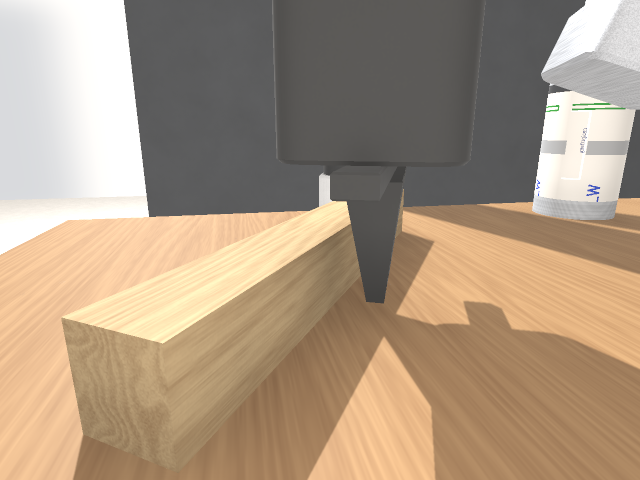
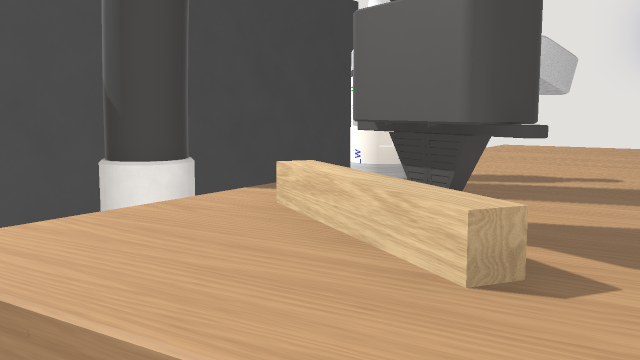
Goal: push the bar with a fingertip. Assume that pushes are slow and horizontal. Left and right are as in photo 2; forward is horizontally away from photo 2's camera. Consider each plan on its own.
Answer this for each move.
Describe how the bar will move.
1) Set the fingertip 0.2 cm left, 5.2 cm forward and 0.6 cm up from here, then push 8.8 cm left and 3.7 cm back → It slides, and turns counterclockwise by about 30° (seen from above).
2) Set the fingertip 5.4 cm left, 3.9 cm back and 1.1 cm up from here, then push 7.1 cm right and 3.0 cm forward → It slides, and turns counterclockwise by about 30° (seen from above).
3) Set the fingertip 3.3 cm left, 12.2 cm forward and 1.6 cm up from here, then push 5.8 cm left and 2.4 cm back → It slides, and turns counterclockwise by about 15° (seen from above).
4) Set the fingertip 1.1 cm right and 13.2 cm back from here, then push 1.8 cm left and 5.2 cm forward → It slides along with almost no turn.
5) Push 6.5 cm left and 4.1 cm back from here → It slides, and turns clockwise by about 30° (seen from above).
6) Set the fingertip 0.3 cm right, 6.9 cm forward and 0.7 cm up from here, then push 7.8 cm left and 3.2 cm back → It slides, and turns counterclockwise by about 20° (seen from above).
